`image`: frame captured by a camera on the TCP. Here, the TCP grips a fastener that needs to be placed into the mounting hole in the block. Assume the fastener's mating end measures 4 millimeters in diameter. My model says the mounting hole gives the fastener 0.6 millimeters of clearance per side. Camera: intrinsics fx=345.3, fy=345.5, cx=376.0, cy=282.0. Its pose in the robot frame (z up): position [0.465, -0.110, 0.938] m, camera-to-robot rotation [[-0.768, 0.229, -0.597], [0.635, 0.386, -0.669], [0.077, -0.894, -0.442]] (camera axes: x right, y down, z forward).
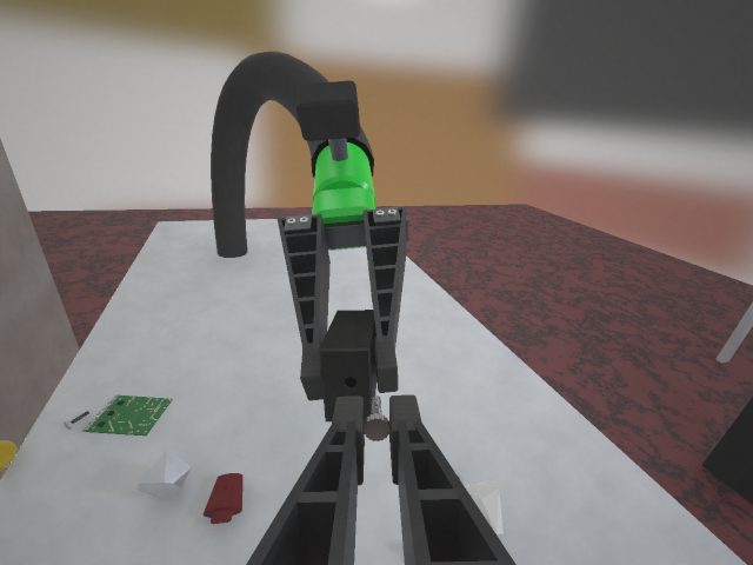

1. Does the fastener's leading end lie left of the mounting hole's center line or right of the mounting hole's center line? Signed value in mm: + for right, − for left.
11.8
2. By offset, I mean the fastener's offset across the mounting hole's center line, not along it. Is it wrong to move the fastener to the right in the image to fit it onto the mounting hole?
Yes
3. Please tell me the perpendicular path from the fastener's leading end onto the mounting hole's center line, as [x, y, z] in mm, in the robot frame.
[8.7, -8.1, -0.4]
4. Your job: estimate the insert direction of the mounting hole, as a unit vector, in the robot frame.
[-0.67, -0.71, -0.19]
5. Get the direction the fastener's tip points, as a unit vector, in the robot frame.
[-0.63, -0.75, -0.22]
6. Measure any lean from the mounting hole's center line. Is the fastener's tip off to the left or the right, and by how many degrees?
The left, 3°
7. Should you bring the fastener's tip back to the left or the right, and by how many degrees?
The right, 3°
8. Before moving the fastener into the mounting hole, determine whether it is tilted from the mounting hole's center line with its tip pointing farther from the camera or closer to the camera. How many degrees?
farther, 2°
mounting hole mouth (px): [350, 383]
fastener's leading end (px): [376, 399]
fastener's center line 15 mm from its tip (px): [376, 422]
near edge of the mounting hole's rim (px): [351, 377]
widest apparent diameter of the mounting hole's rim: 12 px
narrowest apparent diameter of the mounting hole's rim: 10 px
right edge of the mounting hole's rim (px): [356, 383]
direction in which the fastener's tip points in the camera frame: [-0.01, -0.24, 0.97]
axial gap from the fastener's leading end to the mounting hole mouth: 10.8 mm
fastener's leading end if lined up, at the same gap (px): [347, 397]
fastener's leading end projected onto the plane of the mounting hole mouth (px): [377, 385]
